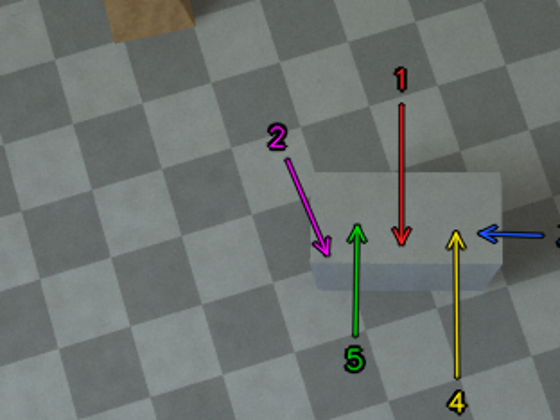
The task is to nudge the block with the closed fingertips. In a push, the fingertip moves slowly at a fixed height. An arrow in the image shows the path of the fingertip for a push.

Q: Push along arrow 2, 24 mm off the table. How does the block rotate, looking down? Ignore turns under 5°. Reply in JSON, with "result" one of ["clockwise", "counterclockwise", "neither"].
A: {"result": "counterclockwise"}

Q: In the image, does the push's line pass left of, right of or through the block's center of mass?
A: Left of it

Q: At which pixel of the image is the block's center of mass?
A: [402, 235]

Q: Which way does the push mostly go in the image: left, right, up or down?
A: down
